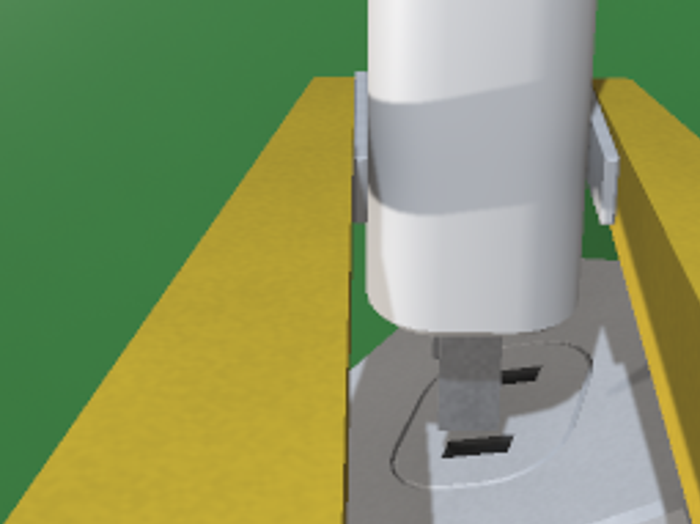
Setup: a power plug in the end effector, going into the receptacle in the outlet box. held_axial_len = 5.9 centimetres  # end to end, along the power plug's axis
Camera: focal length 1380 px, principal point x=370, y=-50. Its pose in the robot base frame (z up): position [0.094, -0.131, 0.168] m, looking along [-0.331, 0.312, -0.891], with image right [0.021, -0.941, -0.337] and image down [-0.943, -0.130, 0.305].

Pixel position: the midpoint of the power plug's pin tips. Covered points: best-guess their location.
x=463, y=391
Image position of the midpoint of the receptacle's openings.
x=493, y=410
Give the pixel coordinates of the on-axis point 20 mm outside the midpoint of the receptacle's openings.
x=432, y=251
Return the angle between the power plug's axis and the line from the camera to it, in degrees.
54°
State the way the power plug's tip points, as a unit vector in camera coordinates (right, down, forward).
[-0.01, 0.95, 0.31]
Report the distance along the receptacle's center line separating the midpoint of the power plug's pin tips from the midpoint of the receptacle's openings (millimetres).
3.9 mm
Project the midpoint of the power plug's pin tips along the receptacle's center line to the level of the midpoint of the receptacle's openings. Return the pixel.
x=475, y=422
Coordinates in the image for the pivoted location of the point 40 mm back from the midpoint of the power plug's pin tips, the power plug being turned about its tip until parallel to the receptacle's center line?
x=335, y=59
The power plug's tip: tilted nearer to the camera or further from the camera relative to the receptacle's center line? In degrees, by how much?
further, 10°
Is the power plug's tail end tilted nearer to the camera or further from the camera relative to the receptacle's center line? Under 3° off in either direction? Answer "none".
nearer
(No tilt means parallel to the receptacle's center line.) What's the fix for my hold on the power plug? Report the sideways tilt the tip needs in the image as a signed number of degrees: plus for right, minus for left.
19°
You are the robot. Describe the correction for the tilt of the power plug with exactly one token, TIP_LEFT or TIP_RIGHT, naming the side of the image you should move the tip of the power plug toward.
TIP_RIGHT
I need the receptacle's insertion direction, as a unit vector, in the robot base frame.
[-0.92, -0.39, 0.00]
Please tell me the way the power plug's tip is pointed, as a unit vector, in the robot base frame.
[-1.00, -0.02, 0.01]
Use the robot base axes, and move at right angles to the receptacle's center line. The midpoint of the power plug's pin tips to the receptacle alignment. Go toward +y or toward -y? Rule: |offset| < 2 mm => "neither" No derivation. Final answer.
neither
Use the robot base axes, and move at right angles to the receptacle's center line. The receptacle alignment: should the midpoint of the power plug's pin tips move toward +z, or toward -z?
-z
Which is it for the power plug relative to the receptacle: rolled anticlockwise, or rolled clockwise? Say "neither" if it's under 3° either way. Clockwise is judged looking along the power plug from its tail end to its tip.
anticlockwise
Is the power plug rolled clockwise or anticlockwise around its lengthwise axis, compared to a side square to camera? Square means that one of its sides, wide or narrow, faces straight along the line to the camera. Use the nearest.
anticlockwise
